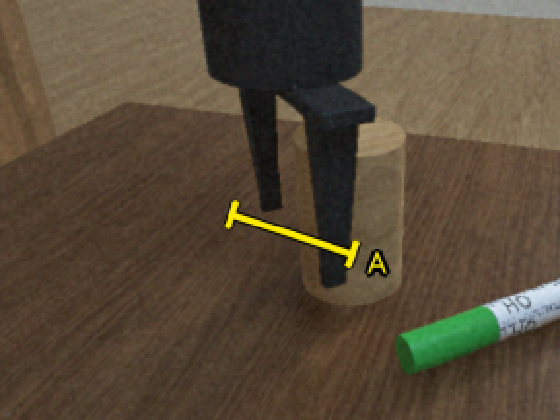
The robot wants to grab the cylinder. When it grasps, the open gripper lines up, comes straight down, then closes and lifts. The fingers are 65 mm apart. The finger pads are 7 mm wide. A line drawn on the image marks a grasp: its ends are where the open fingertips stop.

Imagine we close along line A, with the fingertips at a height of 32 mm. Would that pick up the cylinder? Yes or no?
No
